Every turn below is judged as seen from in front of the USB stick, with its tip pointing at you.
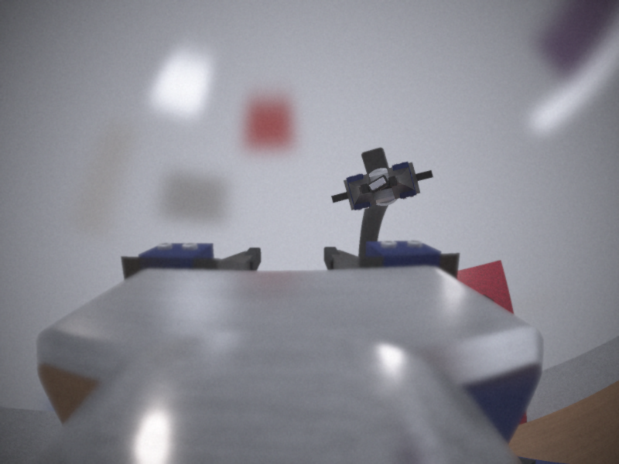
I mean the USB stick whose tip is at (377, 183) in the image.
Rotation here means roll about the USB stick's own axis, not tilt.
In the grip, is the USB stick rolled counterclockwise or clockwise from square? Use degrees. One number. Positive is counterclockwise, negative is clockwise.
15
